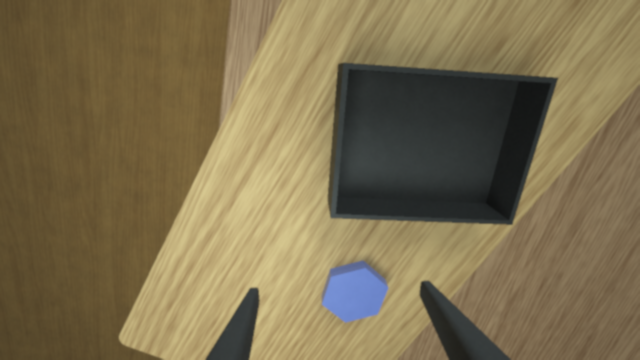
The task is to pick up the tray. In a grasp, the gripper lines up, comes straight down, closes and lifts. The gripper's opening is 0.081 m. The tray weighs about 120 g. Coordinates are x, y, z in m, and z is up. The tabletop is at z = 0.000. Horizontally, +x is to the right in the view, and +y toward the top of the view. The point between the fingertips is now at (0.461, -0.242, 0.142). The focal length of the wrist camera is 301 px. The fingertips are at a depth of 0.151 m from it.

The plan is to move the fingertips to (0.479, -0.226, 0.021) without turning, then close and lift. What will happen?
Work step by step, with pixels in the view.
Open fingertips: (300, 180) and (393, 178)
Their height above the table: 0.021 m
Way in: clear.
The fingers overlap it by 0.018 m from their tips.
Width at the pads: 0.003 m
Once gripped, the pads press on it head-on.
Weight: about 120 g
Center of mass: (424, 144), 0.084 m horizontally from the middle of where it's gripped
The pads can hold that.
Answer: It's held firmly, and lifts cleanly.
